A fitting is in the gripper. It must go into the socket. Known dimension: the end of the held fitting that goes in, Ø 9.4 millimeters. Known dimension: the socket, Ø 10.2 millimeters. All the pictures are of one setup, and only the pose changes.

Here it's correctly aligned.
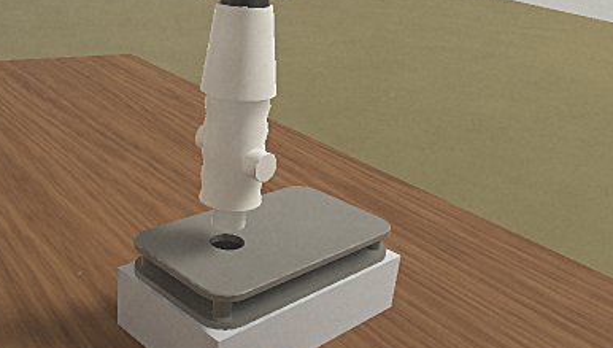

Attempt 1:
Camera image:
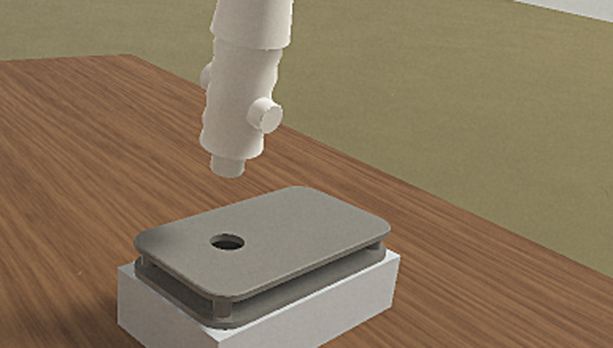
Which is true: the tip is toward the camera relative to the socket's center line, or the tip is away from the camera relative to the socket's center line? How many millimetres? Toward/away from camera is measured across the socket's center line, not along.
2.3 mm away
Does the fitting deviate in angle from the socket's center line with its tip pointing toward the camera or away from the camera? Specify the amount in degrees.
9.0 degrees away
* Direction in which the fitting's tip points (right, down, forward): [-0.16, 0.84, 0.52]

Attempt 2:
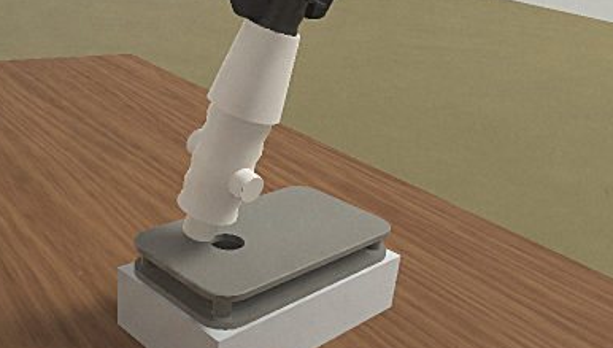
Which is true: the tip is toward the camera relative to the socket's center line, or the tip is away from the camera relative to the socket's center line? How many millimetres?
1.6 mm toward
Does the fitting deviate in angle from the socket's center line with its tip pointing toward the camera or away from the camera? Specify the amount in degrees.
1.9 degrees away
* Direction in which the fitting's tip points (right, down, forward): [-0.33, 0.86, 0.39]

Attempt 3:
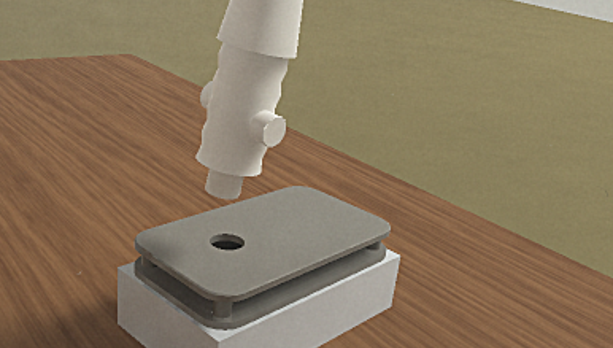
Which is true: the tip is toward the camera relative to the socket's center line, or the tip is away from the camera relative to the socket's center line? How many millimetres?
8.2 mm toward
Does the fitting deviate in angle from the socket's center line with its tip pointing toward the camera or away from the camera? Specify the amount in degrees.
2.6 degrees toward
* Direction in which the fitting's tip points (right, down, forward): [-0.23, 0.91, 0.34]
